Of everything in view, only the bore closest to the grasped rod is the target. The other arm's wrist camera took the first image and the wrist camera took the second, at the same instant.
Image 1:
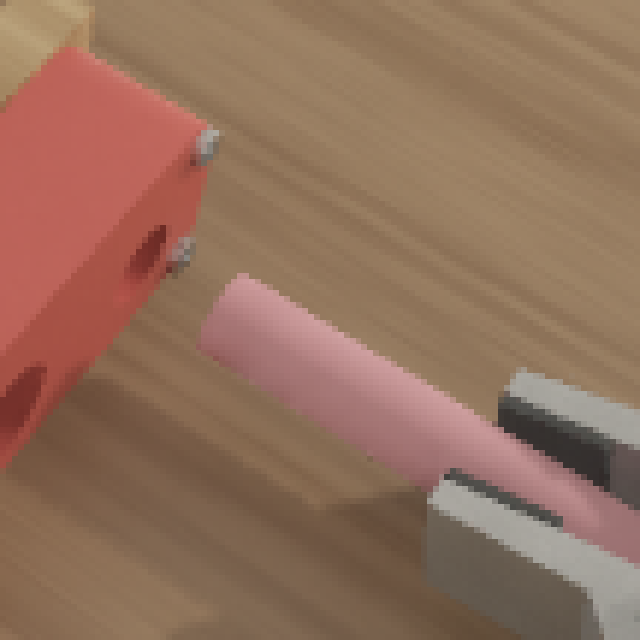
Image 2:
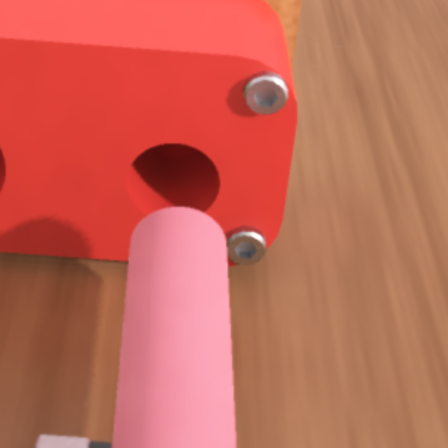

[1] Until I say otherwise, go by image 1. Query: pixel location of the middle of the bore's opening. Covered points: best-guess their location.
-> (141, 264)
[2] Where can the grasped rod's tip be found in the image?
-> (221, 311)
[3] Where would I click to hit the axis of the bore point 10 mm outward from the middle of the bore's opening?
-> (194, 297)
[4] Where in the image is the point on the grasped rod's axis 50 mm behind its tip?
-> (498, 481)
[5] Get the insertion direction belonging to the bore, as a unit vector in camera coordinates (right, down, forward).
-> [-0.81, -0.52, 0.26]
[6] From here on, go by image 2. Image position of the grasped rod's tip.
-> (178, 246)
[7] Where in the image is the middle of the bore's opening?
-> (173, 183)
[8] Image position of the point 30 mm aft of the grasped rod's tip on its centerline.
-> (175, 400)
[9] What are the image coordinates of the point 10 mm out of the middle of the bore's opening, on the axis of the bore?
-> (171, 220)
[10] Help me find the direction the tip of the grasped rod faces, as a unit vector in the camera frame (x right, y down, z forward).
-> [0.02, -0.44, 0.90]
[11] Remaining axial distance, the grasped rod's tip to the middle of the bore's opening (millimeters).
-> 15 mm
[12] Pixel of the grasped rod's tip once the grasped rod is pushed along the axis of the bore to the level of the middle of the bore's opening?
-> (179, 190)
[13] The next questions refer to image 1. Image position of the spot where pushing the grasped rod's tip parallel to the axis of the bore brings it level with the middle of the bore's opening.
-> (144, 264)
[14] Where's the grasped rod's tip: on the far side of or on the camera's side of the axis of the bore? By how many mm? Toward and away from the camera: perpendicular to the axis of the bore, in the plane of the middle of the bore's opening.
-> Far side, 2 mm
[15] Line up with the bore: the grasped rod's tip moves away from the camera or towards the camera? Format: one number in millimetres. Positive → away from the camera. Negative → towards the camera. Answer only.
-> -2
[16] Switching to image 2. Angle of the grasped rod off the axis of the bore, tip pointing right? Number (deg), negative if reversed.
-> 0
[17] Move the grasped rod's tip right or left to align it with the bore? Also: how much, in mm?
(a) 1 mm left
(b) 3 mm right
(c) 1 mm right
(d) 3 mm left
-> a
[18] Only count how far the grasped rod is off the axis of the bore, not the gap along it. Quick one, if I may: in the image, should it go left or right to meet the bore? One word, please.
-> left
